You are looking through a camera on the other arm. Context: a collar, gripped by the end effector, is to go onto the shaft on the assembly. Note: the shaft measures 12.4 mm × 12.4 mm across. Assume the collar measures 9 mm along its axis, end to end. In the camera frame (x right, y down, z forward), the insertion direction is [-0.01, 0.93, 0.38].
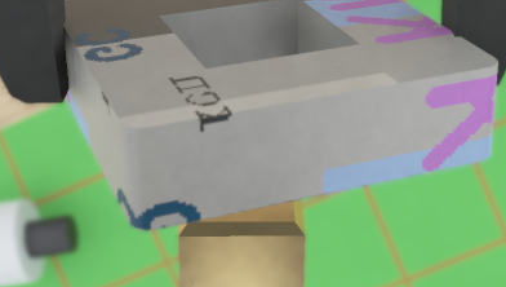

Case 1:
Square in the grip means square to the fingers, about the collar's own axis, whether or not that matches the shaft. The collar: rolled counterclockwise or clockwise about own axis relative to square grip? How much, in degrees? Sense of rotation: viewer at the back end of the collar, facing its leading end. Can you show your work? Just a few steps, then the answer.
Across its leading end, its midline runs from (89, 147) to (407, 90)
Square in the fingers, that would run from (87, 121) to (426, 113)
So it's rolled about 20° counterclockwise
Answer: 20 degrees counterclockwise
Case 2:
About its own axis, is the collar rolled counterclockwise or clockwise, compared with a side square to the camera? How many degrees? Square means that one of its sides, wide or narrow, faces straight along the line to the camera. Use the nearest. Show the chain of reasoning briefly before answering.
Across its leading end, its midline runs from (89, 147) to (407, 90)
Square to the camera, that would run from (87, 121) to (426, 114)
So it's rolled about 20° counterclockwise
Answer: 20 degrees counterclockwise
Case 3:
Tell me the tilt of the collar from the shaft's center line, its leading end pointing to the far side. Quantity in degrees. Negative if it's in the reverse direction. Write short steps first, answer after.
Leading end at (257, 117)
10 mm back along its center line: (255, 18)
If it were straight, that would be at (258, 18)
The difference has a component of 0.6 px to the near side
At about 3.49 px/mm, that's 0.6 / 3.49 = 0.2 mm
Its back end leans asin(0.2 / 10) = 1° that way, so its leading end points to the far side
Answer: 1
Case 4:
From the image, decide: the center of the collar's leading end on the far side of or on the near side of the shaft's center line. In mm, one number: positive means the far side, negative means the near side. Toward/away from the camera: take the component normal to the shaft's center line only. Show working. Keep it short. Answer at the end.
Leading end at (257, 117), shaft at (242, 196)
Gap along the axis ≈ 10.2 mm
Pushed straight on, it lands at (256, 211)
Its miss has a component of 15.6 px to the near side
Scale that way ≈ 4.86 px/mm
Offset = 15.6 / 4.86 = 3.2 mm
Answer: -3.2
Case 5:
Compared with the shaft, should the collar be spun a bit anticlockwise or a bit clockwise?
clockwise
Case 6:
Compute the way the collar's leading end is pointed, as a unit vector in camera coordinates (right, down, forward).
[0.01, 0.92, 0.39]
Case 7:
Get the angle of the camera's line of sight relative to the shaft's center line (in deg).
61
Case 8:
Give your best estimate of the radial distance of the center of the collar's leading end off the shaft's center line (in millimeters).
3.5
